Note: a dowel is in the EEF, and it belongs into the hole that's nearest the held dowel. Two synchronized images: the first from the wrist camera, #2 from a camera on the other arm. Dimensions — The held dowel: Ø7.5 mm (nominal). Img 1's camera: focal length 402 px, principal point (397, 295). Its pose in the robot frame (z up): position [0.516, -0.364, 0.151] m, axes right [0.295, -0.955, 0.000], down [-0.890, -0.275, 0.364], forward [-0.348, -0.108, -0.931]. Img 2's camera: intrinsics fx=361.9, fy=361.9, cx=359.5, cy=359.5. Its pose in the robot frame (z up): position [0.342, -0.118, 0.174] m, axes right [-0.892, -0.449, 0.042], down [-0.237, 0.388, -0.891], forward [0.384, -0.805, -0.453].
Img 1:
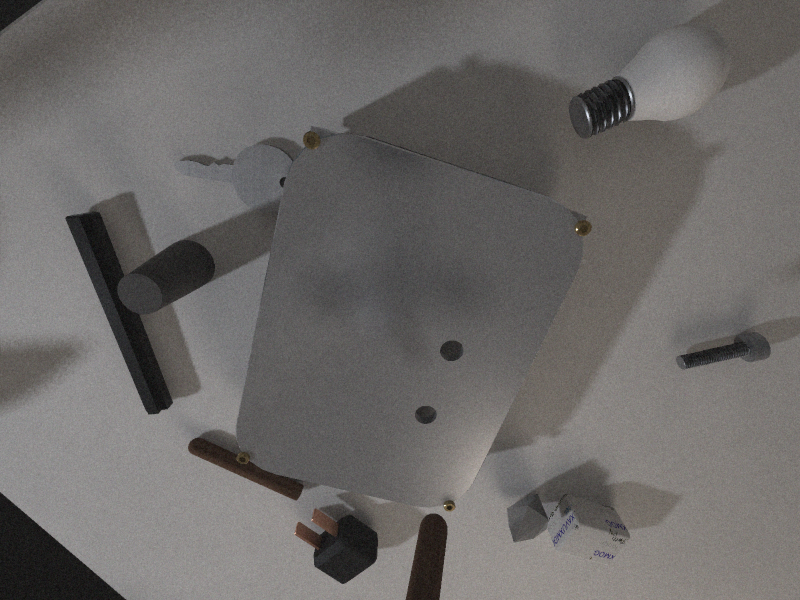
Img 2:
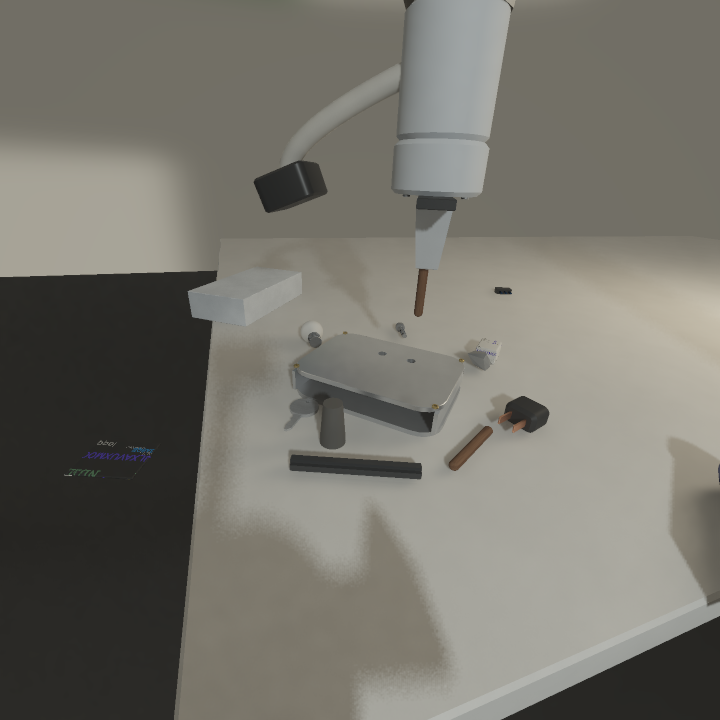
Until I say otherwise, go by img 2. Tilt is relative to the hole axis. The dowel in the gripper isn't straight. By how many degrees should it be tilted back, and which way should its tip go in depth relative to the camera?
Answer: 13°, tip toward the camera
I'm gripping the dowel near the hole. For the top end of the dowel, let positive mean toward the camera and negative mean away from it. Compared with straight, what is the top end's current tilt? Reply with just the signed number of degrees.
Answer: 13
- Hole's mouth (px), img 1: (425, 414)
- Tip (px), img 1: (435, 517)
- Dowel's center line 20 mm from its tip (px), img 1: (423, 591)
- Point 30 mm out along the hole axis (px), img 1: (432, 477)
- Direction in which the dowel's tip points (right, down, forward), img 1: [0.22, -0.36, 0.91]
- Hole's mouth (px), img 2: (411, 360)
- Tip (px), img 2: (417, 316)
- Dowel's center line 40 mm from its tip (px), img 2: (423, 272)
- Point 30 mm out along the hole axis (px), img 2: (414, 330)
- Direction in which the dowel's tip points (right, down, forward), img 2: [-0.01, 0.77, 0.64]
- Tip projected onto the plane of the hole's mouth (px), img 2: (412, 361)
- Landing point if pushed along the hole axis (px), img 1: (425, 417)
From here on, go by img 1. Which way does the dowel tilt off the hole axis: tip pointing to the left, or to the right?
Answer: Right
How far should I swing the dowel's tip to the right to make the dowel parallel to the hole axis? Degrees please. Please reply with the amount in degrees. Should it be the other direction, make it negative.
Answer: -13
